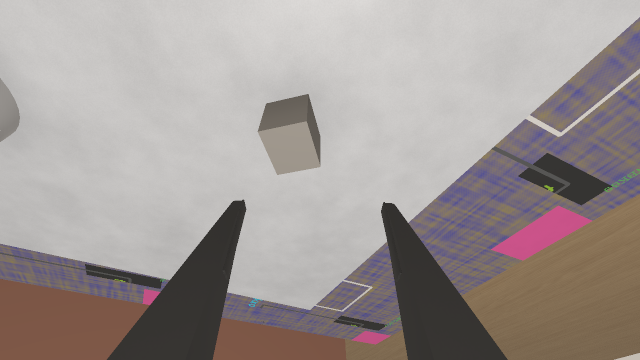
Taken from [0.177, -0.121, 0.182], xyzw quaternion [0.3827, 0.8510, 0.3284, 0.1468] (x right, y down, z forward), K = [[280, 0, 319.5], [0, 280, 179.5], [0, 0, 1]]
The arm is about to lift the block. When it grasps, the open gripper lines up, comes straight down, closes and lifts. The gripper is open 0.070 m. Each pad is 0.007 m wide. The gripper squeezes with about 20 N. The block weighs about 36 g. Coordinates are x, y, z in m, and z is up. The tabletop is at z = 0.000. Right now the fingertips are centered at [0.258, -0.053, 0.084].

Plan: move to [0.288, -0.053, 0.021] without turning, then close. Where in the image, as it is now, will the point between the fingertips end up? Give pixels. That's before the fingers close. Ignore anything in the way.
[288, 162]

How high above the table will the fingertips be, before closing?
0.021 m

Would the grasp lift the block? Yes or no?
No
